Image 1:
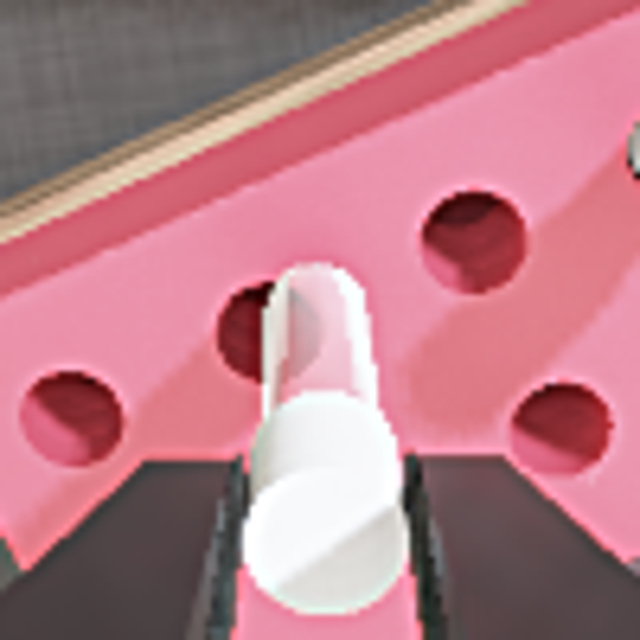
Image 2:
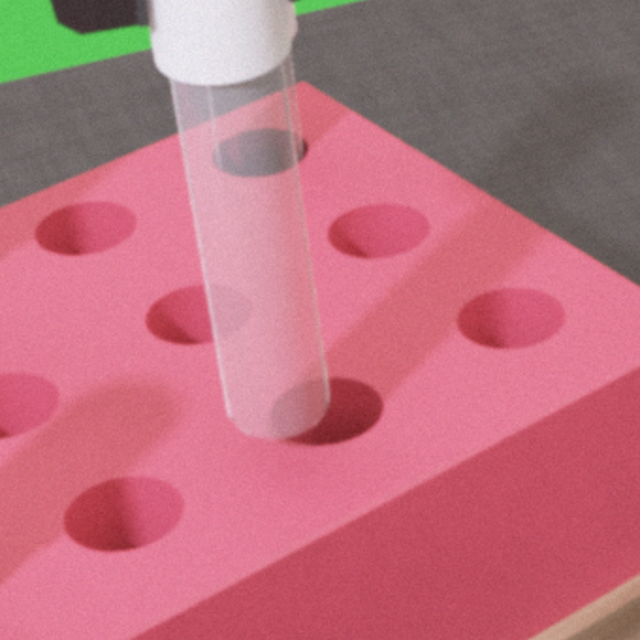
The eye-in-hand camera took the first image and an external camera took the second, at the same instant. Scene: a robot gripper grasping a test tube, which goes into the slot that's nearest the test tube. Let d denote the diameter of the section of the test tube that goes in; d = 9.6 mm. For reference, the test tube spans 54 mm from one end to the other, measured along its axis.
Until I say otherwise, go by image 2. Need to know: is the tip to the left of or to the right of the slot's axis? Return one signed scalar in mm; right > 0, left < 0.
-4.4

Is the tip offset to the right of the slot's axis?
No

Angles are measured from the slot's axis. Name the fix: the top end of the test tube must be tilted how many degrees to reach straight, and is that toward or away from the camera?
2 degrees away from the camera

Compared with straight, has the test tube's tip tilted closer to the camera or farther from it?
Farther from the camera.

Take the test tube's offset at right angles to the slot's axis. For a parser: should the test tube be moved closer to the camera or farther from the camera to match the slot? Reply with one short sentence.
It should be moved farther from the camera.

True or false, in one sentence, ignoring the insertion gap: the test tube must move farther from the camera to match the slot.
True, it must move farther from the camera.

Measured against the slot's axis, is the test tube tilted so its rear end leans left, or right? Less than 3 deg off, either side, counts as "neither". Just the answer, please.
neither
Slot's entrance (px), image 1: (268, 333)
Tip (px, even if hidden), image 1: (316, 307)
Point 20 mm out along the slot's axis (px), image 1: (263, 410)
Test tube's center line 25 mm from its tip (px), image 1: (320, 398)
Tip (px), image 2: (279, 410)
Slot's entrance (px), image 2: (326, 410)
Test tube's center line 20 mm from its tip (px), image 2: (252, 233)
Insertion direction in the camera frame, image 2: [0.05, 0.84, 0.55]
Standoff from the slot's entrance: 4.3 mm
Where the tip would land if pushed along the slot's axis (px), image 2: (284, 446)
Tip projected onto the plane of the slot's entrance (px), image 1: (316, 293)

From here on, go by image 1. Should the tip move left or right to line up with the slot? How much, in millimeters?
Left, 4.6 mm

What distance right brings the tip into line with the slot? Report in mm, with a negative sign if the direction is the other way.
-4.6
